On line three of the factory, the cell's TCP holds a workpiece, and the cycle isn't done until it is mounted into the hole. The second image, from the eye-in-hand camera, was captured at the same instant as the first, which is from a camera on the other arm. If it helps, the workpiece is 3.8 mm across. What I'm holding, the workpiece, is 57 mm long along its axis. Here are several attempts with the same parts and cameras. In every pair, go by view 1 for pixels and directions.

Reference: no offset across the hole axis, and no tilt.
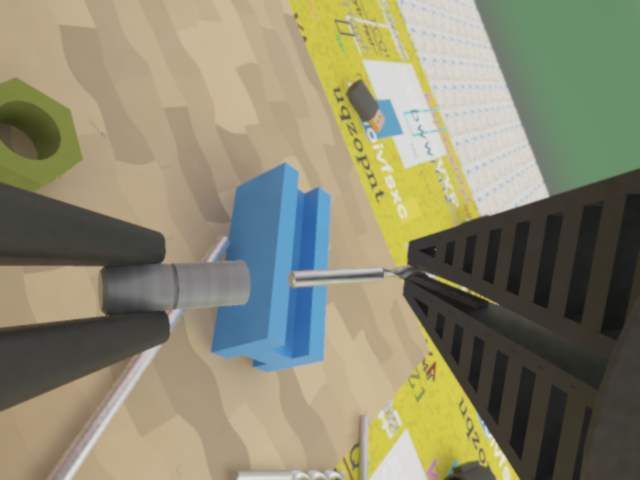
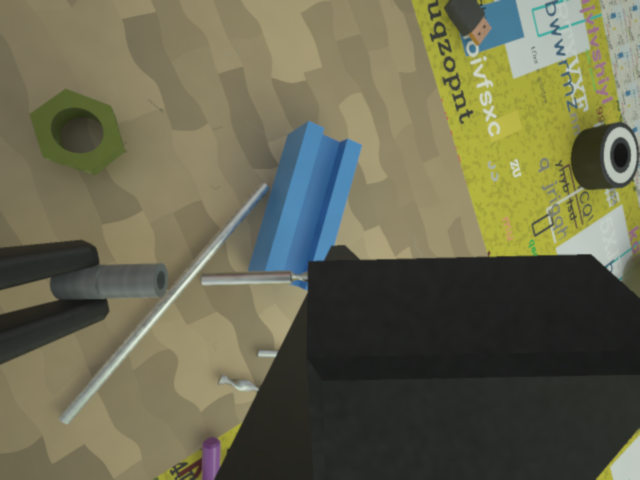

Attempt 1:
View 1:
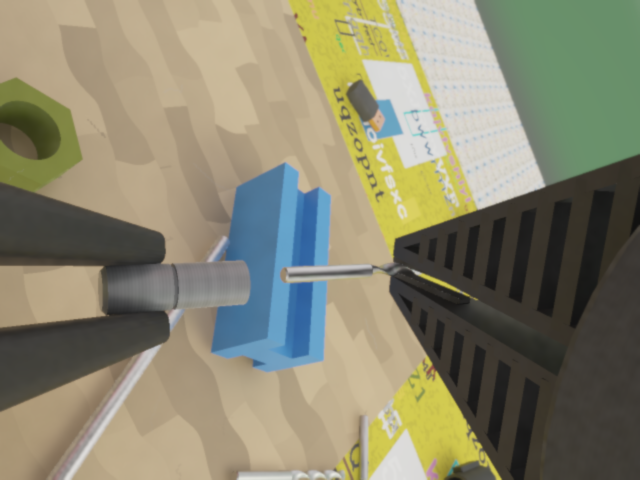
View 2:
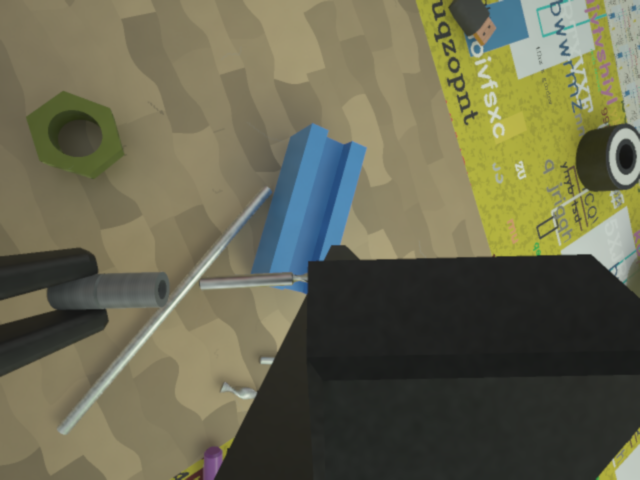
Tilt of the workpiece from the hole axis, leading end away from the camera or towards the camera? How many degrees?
Towards, 4°

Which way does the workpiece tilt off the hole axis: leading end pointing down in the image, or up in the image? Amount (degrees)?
0°

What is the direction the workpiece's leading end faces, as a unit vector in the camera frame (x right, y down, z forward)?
[-0.84, 0.01, -0.55]

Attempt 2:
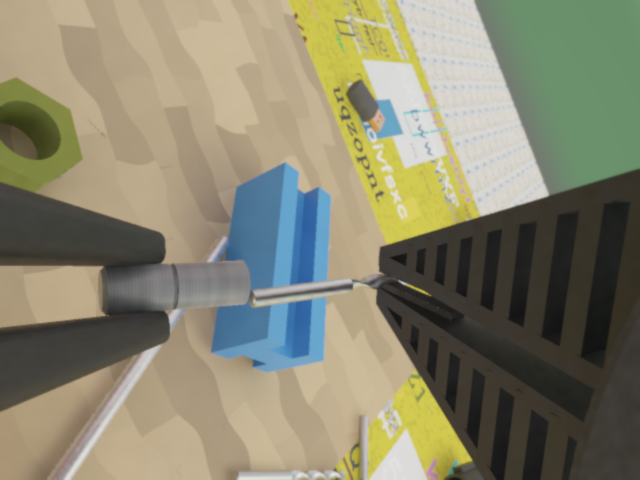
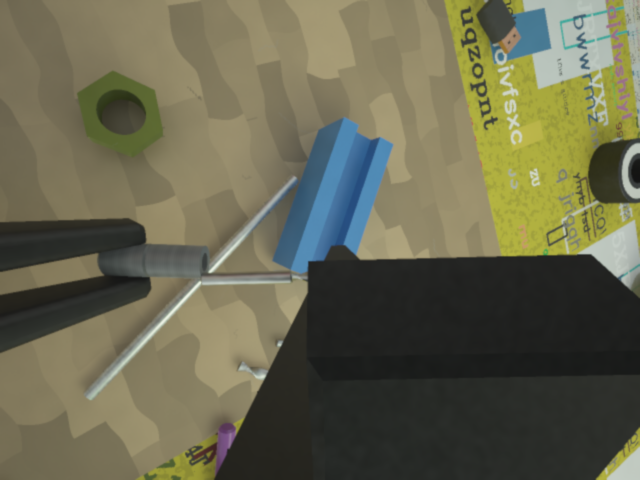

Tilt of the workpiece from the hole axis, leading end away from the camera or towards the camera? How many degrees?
Towards, 1°

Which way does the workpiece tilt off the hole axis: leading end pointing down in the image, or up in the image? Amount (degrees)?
Down, 3°

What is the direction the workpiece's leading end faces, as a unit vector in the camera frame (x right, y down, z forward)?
[-0.87, 0.07, -0.50]

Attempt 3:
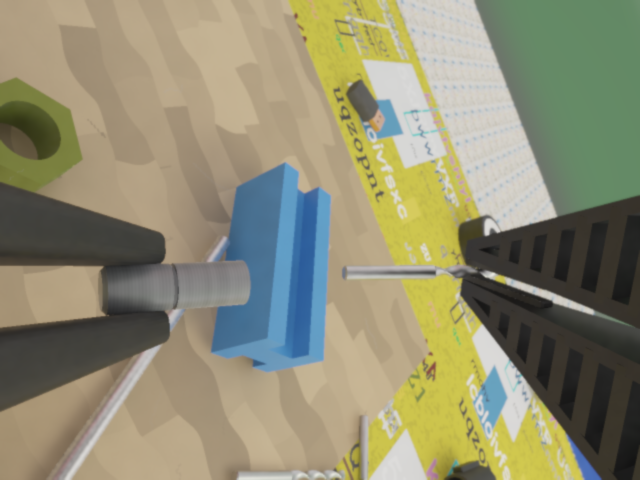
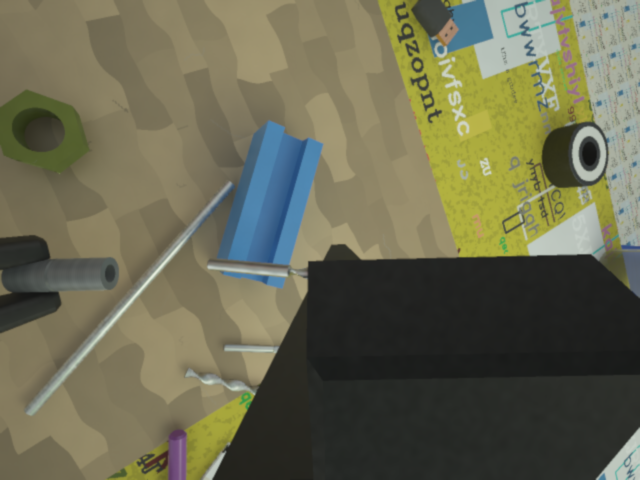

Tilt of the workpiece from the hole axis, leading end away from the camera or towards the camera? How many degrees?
Away, 12°

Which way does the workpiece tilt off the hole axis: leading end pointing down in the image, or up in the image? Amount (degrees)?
Up, 2°

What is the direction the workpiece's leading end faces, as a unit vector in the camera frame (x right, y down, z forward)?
[-0.96, -0.01, -0.28]
